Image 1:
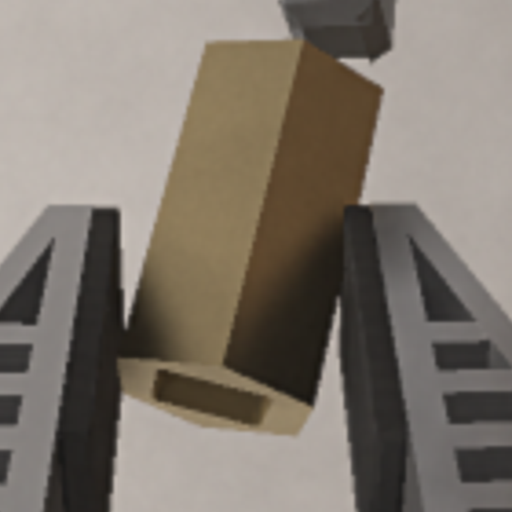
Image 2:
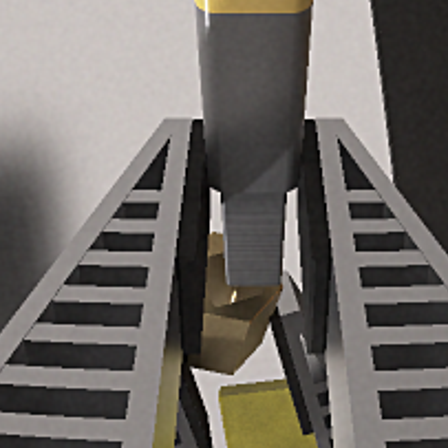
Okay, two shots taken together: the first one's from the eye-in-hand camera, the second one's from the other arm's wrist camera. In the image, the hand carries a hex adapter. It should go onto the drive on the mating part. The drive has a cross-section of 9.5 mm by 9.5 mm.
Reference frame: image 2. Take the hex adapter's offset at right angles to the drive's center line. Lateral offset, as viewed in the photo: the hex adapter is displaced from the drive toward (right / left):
Left
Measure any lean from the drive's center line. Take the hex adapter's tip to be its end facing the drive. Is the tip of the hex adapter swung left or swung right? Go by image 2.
It's swung right.
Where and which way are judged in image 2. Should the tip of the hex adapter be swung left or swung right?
It should be swung left.
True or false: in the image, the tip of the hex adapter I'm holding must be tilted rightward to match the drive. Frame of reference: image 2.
False
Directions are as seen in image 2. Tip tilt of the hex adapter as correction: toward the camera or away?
As correction, the tip should be tilted 2° away from the camera.
